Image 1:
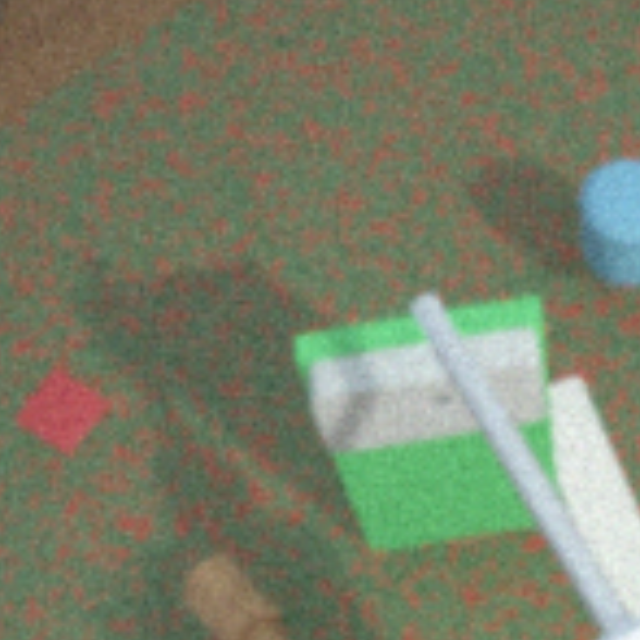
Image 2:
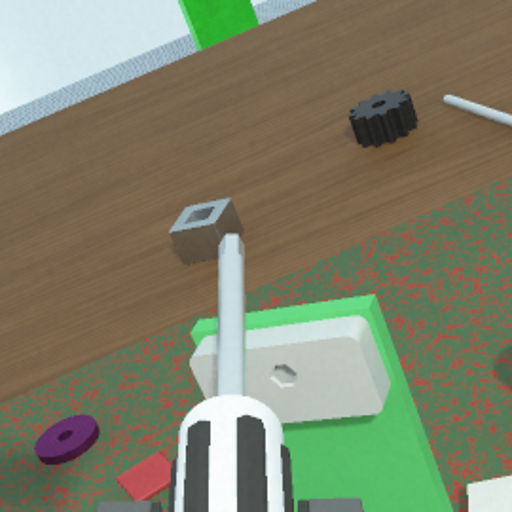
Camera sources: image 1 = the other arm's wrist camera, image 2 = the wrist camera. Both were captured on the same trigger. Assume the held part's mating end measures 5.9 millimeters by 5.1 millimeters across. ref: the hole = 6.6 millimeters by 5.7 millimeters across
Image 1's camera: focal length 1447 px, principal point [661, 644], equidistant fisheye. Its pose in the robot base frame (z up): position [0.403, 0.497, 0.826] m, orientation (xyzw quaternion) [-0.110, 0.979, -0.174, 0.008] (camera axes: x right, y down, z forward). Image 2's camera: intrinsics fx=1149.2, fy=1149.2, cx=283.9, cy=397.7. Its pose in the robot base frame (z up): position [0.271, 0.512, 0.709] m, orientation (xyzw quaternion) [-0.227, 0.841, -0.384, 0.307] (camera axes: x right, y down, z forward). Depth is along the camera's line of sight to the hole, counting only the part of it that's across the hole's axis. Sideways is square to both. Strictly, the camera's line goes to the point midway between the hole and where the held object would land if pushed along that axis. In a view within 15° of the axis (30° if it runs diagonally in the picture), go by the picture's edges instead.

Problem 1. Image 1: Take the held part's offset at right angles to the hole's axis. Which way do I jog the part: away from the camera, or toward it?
away
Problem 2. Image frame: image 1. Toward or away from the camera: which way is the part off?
Toward the camera
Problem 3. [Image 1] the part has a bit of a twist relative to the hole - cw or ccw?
cw
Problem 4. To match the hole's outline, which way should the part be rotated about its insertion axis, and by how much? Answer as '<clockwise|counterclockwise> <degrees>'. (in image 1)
counterclockwise 21
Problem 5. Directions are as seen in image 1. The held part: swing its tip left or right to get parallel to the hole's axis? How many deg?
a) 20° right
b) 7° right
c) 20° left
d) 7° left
a
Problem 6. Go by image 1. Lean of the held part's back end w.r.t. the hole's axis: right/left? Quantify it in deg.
right, 20°
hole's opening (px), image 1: [434, 402]
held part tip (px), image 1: [422, 303]
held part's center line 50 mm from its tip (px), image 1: [550, 514]
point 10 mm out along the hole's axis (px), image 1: [439, 443]
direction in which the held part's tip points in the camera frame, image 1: [-0.50, -0.82, 0.26]
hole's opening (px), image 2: [283, 375]
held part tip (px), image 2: [231, 243]
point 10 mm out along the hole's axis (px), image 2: [271, 399]
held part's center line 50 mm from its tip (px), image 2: [231, 354]
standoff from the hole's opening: 2.0 mm
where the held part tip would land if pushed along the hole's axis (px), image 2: [234, 239]
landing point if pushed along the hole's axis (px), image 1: [421, 294]
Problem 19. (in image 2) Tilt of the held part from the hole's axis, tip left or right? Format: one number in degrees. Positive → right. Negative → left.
-15
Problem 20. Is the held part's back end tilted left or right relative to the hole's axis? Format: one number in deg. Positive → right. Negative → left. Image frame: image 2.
15
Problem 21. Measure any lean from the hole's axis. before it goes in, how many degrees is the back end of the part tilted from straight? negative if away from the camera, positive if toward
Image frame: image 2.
+14°
